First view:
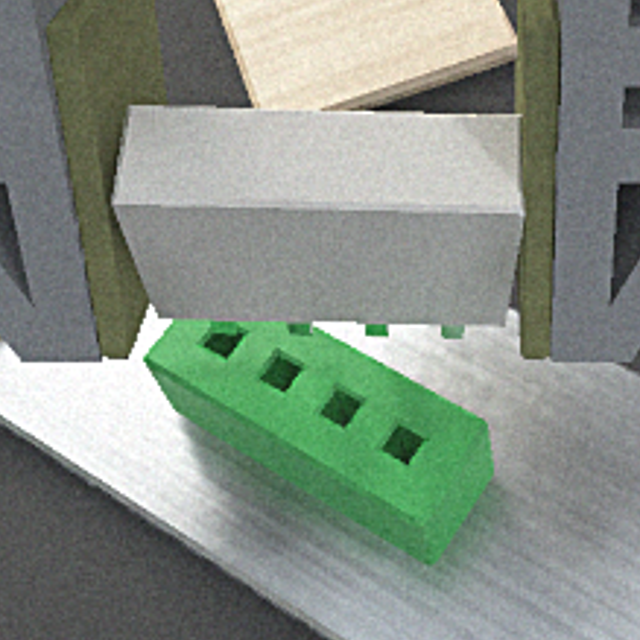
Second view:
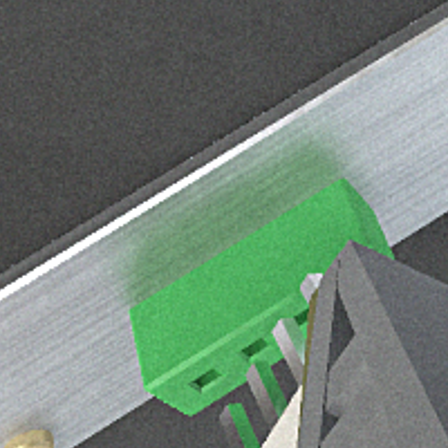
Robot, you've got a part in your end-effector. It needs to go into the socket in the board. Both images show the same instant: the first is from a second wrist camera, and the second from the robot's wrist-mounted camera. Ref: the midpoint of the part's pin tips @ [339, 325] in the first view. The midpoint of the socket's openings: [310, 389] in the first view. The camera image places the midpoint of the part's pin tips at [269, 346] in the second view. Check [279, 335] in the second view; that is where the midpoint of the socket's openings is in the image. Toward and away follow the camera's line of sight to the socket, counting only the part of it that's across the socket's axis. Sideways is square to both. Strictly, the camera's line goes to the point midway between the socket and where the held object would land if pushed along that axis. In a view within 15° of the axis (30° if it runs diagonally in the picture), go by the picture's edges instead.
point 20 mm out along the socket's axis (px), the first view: [247, 233]
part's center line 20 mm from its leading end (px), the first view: [325, 177]
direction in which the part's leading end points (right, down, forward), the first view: [-0.05, 0.48, 0.88]
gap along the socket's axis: 3 mm
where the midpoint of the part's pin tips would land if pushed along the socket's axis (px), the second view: [261, 319]
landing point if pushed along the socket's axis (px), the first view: [345, 343]
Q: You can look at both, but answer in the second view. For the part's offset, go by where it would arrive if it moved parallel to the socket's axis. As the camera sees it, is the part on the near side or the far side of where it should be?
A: the near side
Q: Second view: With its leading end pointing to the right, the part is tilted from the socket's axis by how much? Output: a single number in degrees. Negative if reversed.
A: -8
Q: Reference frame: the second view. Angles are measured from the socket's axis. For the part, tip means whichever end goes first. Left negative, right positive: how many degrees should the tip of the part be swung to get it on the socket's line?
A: 8°
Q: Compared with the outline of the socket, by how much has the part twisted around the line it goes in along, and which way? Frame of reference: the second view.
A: Anticlockwise, 32°.
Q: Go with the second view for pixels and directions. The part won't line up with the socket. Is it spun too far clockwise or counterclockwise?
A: It's spun 32° too far counterclockwise.
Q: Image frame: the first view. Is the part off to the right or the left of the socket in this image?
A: The right
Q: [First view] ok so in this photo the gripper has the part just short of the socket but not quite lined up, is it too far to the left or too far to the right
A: too far to the right
